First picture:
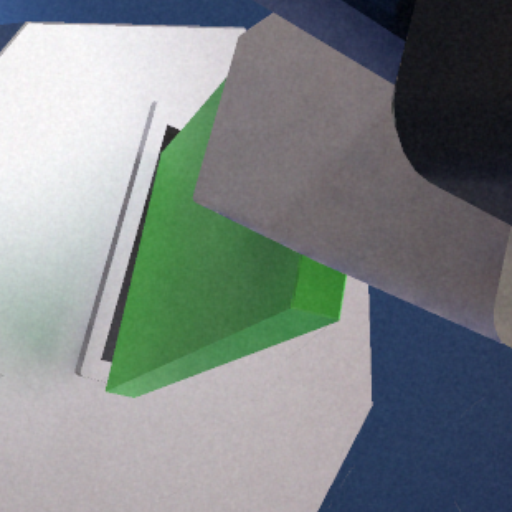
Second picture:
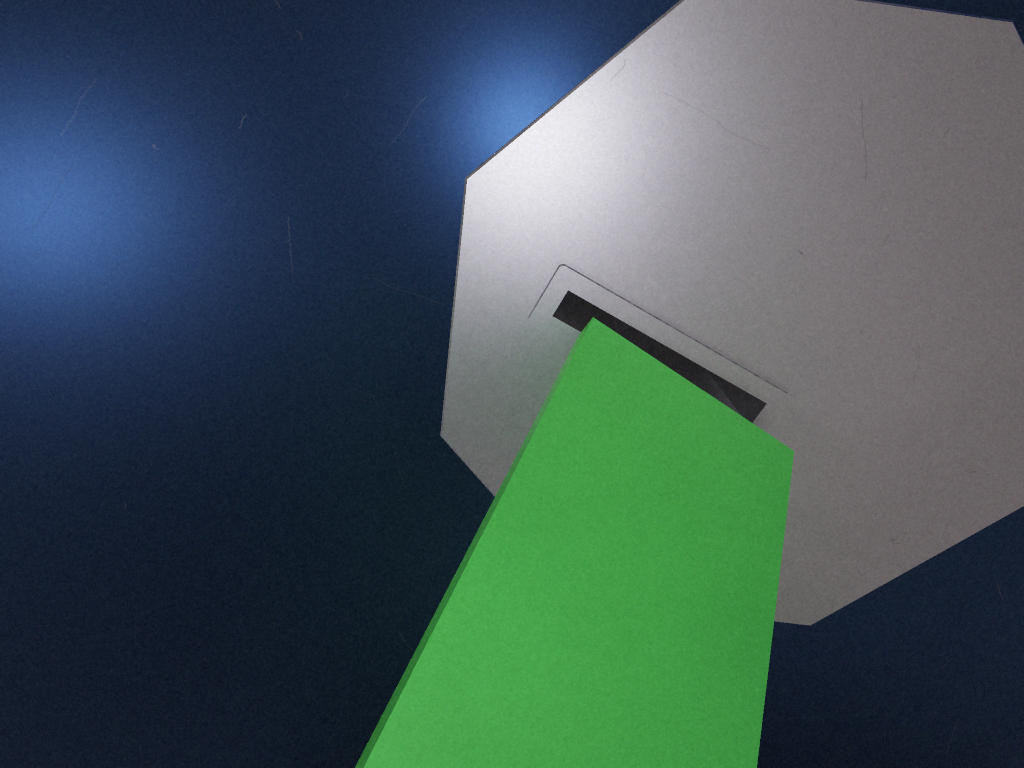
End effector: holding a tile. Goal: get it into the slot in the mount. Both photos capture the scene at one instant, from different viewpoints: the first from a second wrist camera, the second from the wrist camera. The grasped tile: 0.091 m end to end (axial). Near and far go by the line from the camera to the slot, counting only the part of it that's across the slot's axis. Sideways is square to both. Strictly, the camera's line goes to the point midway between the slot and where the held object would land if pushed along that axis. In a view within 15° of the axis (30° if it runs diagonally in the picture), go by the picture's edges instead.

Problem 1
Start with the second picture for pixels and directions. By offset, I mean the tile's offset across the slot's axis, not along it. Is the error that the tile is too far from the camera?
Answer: Yes

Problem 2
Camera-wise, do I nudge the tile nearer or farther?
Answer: nearer

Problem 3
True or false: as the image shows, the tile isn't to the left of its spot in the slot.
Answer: True

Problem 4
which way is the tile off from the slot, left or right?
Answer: right

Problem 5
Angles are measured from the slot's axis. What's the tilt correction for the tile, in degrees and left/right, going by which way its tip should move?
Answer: 29° left

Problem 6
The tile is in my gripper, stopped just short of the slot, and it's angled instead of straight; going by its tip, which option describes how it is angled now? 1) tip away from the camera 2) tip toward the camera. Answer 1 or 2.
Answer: 2
